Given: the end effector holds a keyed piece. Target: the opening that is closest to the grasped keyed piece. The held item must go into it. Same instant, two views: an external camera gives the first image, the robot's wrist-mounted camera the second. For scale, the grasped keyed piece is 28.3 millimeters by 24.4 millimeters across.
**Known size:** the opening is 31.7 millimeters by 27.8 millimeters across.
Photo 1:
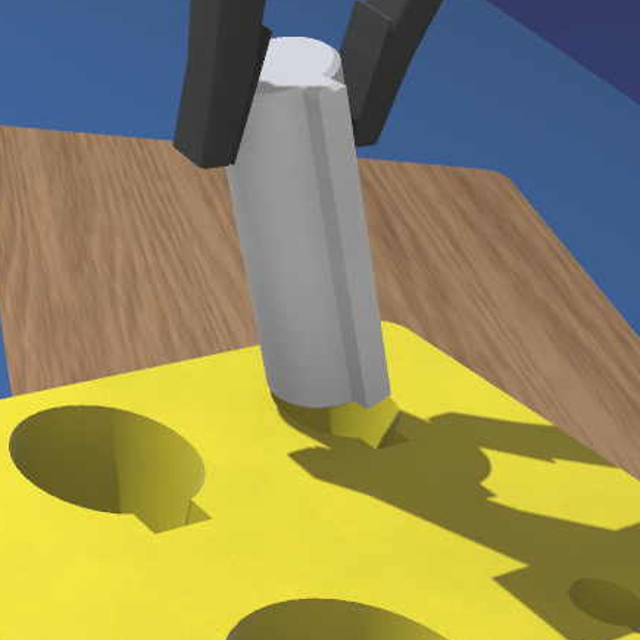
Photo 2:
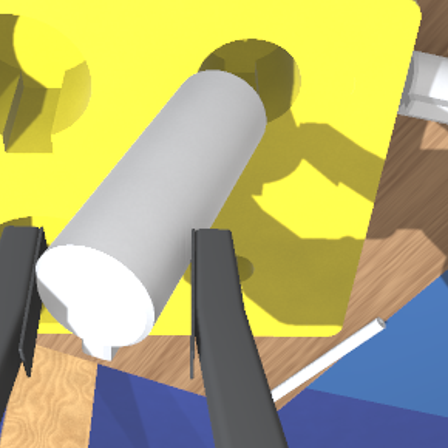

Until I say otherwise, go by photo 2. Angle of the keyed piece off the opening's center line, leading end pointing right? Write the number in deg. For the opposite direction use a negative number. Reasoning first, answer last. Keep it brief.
Leading end at (221, 111)
50 mm back along its center line: (141, 227)
If it were straight, that would be at (227, 258)
The difference has a component of 82.4 px left
At about 4.84 px/mm, that's 82.4 / 4.84 = 17.0 mm
Its tail end leans asin(17.0 / 50) = 20° that way, so its leading end points right
Answer: 20

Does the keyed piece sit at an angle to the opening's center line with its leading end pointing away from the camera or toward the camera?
Away

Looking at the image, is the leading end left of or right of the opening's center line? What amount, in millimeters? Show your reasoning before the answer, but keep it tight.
Leading end at (221, 111), opening at (248, 84)
Gap along the axis ≈ 9.3 mm
Pushed straight in, it lands at (220, 90)
Its miss has a component of 27.8 px left
Scale that way ≈ 3.81 px/mm
Offset = 27.8 / 3.81 = 7.3 mm
Answer: Left, 7.3 mm

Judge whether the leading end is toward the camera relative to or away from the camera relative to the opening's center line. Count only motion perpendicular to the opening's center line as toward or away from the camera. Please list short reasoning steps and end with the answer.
Photo 2: leading end at (221, 111), opening at (248, 84)
Photo 1: leading end at (326, 375), opening at (335, 402)
Let g be the gap along the axis, d the offset away from photo 2's camera, and s the offset to the right in photo 2
s ≈ -7.3 mm
In photo 2 it looks 6.2 mm out along the axis: 0.58 g + 0.82 d + 0.03 s = 6.2
In photo 1 it looks 5.1 mm out along the axis: 0.88 g - 0.27 d + 0.39 s = 5.1
Solving: g = 9.4 mm, d = 1.2 mm
Answer: Away
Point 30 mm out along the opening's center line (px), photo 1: (367, 277)
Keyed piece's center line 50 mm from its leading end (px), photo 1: (291, 170)
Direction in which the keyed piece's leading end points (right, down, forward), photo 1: [0.25, 0.82, 0.52]
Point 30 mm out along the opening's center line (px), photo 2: (254, 159)
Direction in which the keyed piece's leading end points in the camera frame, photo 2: [0.35, -0.56, 0.75]
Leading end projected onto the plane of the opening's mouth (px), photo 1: (316, 413)

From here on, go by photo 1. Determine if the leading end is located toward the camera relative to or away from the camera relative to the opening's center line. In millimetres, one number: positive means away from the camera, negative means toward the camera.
-6.7

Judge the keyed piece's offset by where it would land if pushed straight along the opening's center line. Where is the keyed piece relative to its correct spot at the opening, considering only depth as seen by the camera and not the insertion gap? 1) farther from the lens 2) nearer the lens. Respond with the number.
2
